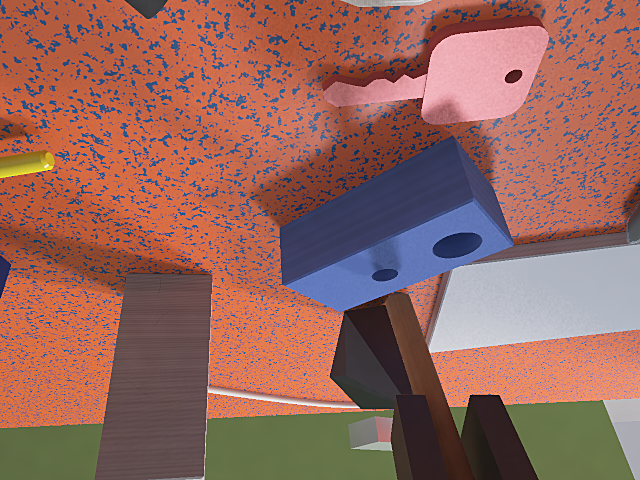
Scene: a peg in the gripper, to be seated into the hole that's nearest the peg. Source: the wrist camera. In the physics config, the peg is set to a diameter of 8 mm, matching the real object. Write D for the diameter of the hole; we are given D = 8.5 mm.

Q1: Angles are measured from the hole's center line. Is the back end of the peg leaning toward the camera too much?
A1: Yes
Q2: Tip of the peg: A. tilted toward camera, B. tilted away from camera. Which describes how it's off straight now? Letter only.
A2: B
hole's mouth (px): (384, 275)
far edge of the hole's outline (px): (386, 281)
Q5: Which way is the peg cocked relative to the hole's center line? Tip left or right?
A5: left
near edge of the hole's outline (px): (383, 269)
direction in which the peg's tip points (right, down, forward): [-0.18, -0.78, 0.60]
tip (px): (396, 296)
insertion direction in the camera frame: [-0.08, -0.84, 0.54]
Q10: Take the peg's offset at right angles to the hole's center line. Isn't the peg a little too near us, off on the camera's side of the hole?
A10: No
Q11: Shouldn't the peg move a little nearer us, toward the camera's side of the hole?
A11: Yes
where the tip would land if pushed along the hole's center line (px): (392, 278)
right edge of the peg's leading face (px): (404, 294)
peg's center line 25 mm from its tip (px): (421, 372)
